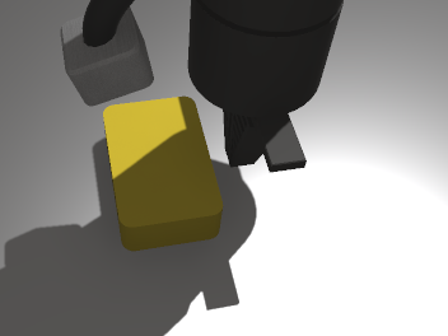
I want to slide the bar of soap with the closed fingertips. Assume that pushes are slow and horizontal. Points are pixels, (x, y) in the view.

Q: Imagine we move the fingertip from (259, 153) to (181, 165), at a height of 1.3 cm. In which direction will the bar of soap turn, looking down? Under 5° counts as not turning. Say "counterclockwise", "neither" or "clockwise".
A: neither
